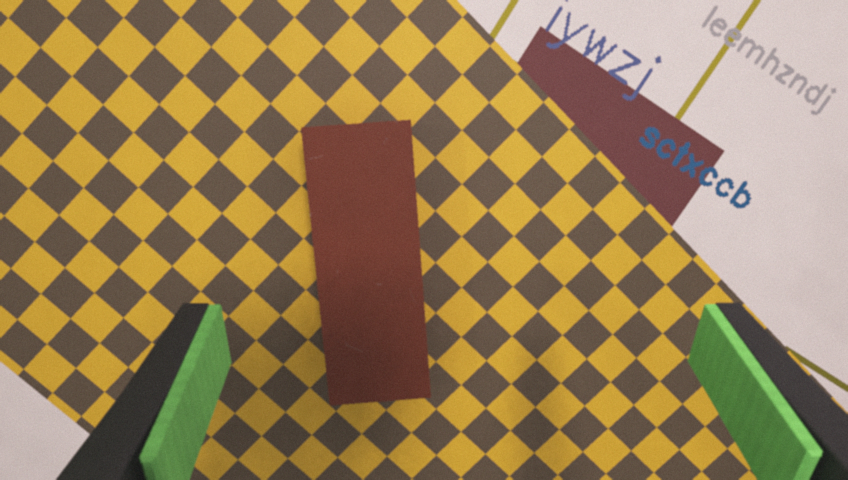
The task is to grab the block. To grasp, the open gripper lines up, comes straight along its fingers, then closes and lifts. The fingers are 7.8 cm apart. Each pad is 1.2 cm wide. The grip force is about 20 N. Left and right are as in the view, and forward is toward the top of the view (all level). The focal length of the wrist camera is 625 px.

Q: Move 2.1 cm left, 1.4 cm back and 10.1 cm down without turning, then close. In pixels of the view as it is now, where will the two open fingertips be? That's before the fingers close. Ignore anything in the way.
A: (251, 276) and (490, 276)

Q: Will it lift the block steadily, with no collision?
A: Yes
